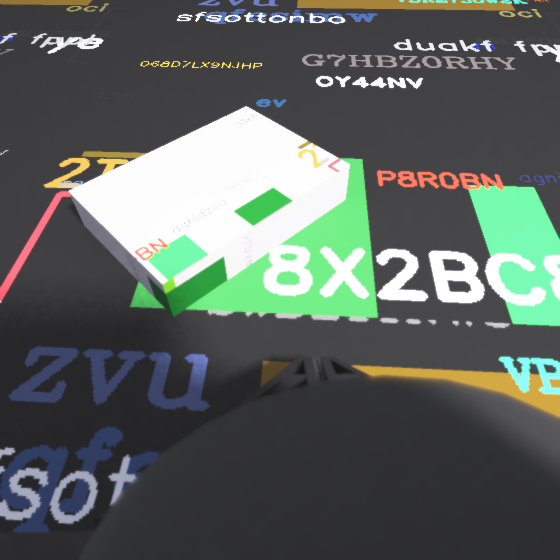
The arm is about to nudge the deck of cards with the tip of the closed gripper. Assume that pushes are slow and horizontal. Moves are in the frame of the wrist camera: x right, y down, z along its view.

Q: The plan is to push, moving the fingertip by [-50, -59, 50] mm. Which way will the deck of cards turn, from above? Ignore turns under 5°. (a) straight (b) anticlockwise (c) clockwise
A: c
